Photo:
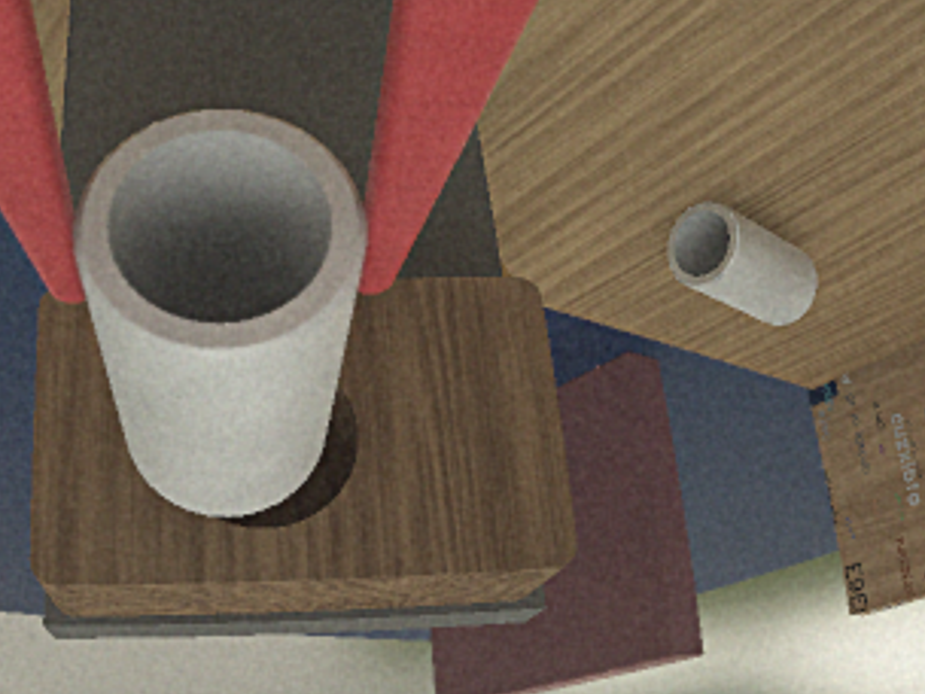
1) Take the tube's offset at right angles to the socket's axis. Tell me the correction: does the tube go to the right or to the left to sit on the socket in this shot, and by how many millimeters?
To the right, 7 millimeters
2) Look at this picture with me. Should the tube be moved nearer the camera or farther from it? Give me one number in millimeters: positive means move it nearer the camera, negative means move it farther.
-2 mm
